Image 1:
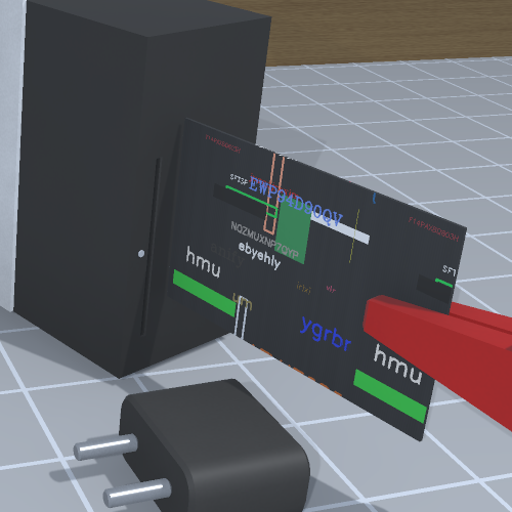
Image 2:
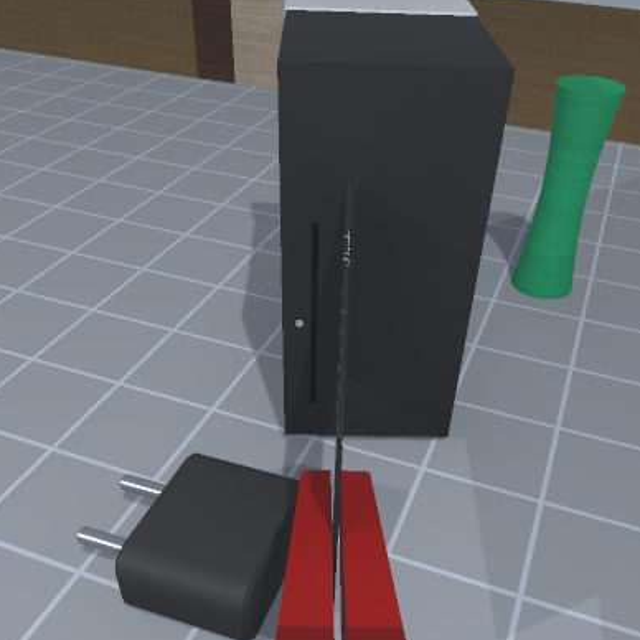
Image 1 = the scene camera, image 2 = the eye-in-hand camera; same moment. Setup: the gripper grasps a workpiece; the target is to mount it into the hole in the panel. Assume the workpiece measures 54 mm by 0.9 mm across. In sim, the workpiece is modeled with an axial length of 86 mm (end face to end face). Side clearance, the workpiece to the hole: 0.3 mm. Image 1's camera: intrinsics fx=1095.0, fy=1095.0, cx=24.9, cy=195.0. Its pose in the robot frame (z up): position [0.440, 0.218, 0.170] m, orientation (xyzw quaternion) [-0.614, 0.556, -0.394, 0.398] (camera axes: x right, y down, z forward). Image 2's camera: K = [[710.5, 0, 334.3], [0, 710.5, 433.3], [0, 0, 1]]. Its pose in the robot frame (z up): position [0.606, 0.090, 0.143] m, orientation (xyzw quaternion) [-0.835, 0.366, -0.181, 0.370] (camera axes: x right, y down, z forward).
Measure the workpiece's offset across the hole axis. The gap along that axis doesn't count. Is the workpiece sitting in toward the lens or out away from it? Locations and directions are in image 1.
out
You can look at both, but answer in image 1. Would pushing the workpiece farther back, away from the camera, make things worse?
Yes
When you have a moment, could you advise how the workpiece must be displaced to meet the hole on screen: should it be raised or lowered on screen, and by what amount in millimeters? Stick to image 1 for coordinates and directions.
Lowered, 13 mm
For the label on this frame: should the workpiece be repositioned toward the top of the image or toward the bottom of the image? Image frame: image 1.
Bottom
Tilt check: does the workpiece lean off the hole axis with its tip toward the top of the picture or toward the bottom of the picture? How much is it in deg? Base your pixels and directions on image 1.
1.4 degrees up
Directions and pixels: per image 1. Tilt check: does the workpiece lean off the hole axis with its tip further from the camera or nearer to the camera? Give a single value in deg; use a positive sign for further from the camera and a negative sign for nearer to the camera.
2.1
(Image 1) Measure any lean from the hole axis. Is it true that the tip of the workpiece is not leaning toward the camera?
Yes
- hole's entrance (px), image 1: (150, 250)
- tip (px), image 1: (176, 209)
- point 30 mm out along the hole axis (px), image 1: (231, 290)
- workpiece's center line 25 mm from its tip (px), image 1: (241, 241)
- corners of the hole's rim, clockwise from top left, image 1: (157, 162), (161, 161), (145, 332), (141, 333)
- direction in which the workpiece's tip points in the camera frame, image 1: [-0.59, -0.33, 0.74]
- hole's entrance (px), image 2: (314, 323)
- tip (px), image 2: (344, 288)
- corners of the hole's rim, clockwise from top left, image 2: (312, 227), (319, 227), (316, 402), (310, 402)
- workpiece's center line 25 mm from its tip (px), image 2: (342, 345)
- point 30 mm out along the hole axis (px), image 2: (313, 394)
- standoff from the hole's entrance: 1 mm
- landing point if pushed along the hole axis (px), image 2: (344, 285)
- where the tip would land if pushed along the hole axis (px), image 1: (172, 207)
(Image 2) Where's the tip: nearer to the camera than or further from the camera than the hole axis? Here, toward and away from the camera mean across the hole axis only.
nearer
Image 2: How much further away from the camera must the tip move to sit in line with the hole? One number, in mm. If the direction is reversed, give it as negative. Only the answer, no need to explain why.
11
